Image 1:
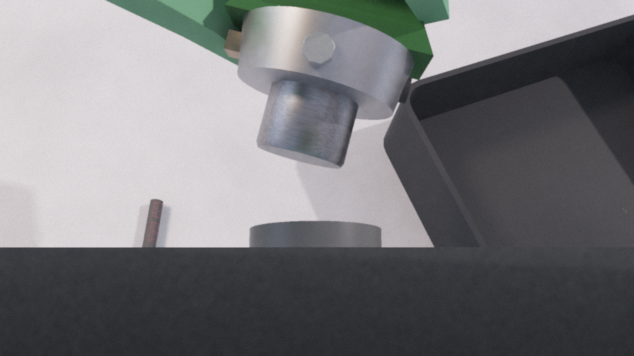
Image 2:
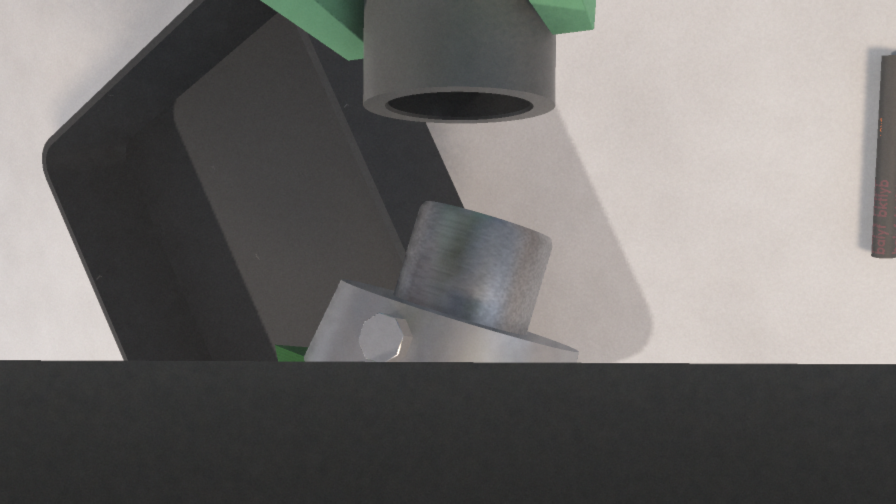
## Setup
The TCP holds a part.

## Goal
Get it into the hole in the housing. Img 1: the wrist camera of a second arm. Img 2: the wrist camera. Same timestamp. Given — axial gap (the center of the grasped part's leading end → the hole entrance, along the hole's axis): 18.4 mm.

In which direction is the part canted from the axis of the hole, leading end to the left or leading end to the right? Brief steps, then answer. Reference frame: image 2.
Leading end at (487, 220)
20 mm back along its center line: (452, 338)
If it were straight, that would be at (487, 343)
The difference has a component of 34.8 px to the left
At about 6.16 px/mm, that's 34.8 / 6.16 = 5.6 mm
Its rear end leans asin(5.6 / 20) = 16° that way, so its leading end points to the right
Answer: right
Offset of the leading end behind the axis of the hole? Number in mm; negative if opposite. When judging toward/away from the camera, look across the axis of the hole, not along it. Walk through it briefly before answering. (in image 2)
Image 2: leading end at (487, 220), hole at (459, 107)
Image 1: leading end at (298, 157), hole at (315, 229)
Let g be the gap along the axis, d the offset away from image 2's camera, and s the offset to the right in image 2
s ≈ 4.8 mm
In image 2 it looks 18.2 mm out along the axis: 0.98 g + 0.19 d = 18.2
In image 1 it looks -4.1 mm across the axis (right is positive): 0.42 d - 0.91 s = -4.1
Solving: g = 18.4 mm, d = 0.6 mm
Answer: +0.6
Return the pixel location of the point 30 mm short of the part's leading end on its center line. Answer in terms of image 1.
(328, 42)
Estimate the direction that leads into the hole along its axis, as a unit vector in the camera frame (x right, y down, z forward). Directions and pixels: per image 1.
[0.00, 0.98, -0.22]
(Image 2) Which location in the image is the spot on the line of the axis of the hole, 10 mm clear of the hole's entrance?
(458, 168)
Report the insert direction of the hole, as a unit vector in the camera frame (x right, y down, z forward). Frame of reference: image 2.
[0.01, -1.00, 0.01]
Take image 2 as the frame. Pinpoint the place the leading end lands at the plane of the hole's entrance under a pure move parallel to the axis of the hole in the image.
(488, 107)
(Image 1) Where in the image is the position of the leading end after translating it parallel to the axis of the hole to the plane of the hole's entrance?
(298, 231)
